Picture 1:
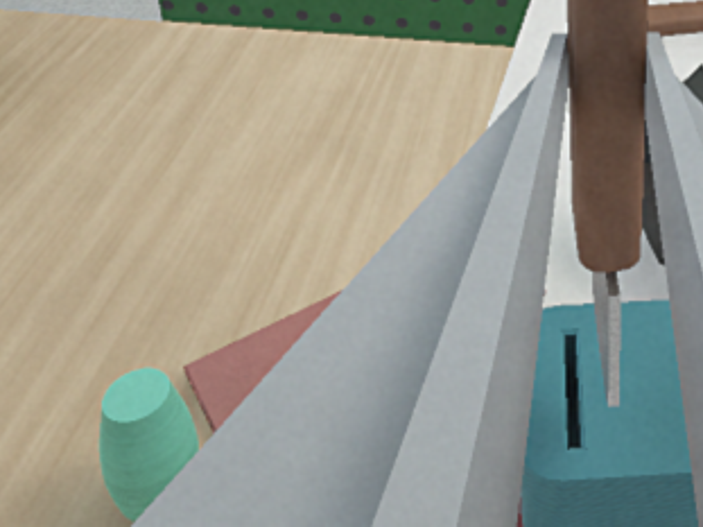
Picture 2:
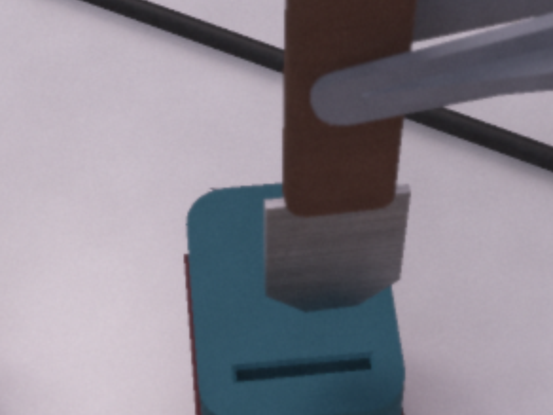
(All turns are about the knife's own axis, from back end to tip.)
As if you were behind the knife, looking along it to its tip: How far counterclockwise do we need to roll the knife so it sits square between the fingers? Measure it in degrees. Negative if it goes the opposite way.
-7
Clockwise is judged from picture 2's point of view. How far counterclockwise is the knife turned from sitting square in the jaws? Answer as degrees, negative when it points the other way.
7
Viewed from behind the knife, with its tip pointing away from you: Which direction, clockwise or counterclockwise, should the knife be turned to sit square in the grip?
Clockwise
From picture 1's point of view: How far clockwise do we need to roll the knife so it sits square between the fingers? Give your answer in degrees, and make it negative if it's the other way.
7
